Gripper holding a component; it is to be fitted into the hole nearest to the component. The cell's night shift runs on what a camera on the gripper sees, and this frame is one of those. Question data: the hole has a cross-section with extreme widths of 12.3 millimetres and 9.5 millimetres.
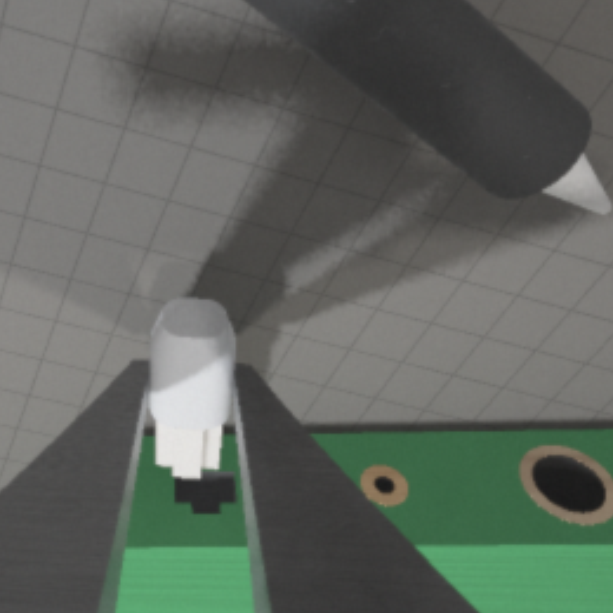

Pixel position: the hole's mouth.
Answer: [204, 487]
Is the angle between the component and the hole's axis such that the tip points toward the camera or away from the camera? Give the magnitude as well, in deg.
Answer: away, 2 degrees
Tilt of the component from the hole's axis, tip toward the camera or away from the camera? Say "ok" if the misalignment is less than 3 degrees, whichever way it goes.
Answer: ok
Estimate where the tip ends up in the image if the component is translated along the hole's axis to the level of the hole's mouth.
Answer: [188, 489]
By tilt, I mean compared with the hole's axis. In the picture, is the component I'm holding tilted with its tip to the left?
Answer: Yes
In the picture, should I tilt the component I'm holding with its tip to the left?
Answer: No
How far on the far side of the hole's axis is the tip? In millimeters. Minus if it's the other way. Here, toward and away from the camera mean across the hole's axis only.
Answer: -1
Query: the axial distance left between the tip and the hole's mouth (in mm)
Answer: 12 mm
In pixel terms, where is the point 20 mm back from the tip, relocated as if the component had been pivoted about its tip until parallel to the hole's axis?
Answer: [185, 381]
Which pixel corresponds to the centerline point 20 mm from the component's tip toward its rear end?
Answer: [190, 385]
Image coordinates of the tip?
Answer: [187, 452]
